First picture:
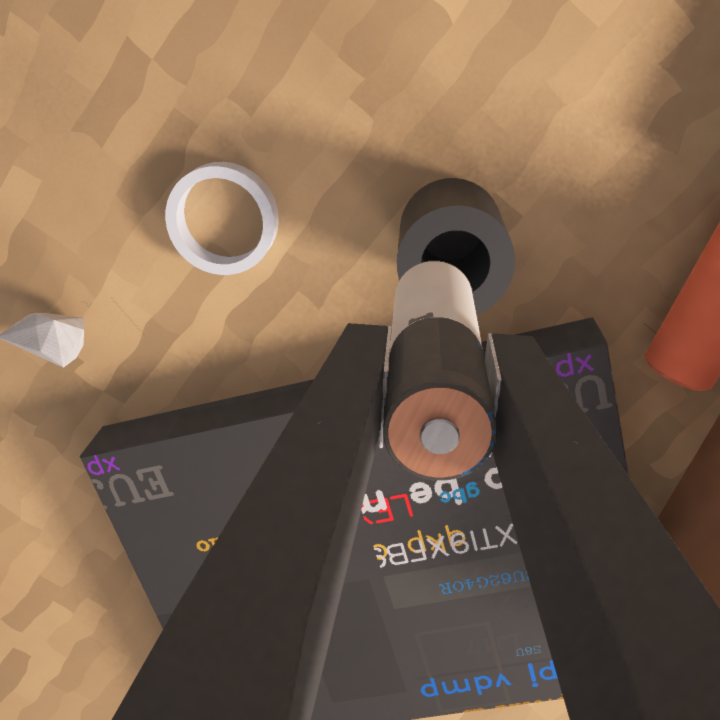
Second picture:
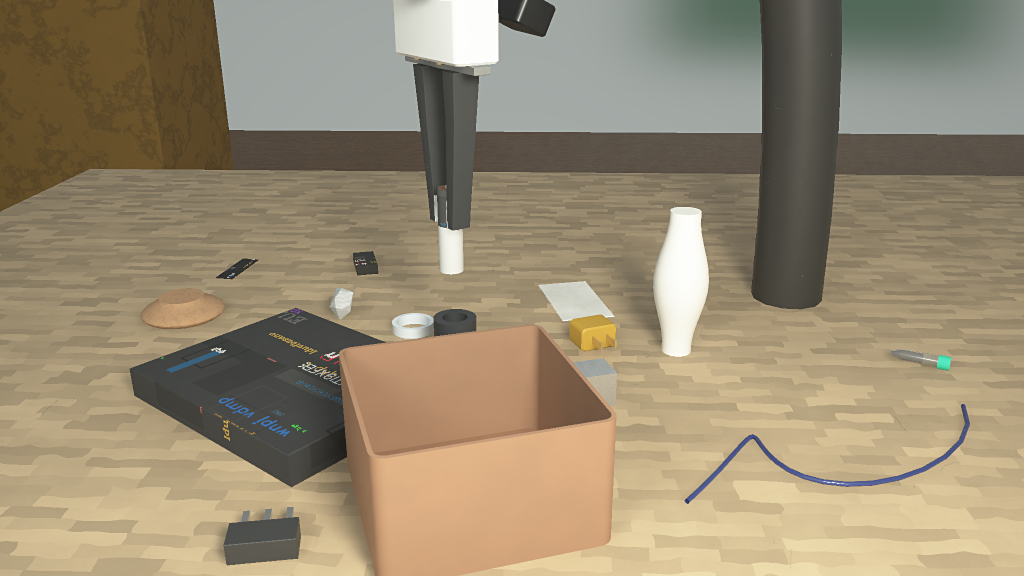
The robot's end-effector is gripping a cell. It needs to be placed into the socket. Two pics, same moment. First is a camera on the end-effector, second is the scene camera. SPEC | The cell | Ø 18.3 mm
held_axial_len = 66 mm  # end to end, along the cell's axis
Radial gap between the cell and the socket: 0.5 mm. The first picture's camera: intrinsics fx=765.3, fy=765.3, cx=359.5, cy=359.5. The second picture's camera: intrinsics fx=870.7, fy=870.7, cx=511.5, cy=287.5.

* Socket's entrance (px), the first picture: [455, 264]
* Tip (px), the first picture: [433, 297]
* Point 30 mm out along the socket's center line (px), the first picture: [460, 300]
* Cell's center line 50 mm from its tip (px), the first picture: [437, 391]
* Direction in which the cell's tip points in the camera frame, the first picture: [0.07, -0.41, 0.91]
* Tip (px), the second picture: [451, 270]
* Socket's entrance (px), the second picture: [454, 317]
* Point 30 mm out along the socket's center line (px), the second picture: [453, 280]
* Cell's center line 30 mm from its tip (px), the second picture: [450, 232]
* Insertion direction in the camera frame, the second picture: [0.00, 0.93, 0.36]
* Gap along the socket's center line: 35.5 mm
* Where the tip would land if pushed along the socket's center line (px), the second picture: [452, 313]
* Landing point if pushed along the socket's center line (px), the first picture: [431, 255]

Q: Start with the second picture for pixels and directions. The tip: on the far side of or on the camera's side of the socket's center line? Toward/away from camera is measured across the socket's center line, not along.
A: Far side

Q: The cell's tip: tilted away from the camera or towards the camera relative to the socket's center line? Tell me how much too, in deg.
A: 0 degrees

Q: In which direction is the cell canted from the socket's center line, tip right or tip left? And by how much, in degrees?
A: 0 degrees

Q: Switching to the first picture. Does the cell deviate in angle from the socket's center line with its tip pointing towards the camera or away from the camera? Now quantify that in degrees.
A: 0 degrees

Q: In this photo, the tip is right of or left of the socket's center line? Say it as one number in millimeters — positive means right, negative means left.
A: -6.4

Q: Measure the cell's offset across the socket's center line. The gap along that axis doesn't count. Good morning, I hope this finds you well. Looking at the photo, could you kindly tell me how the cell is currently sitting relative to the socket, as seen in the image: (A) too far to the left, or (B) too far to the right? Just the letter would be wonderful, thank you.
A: A
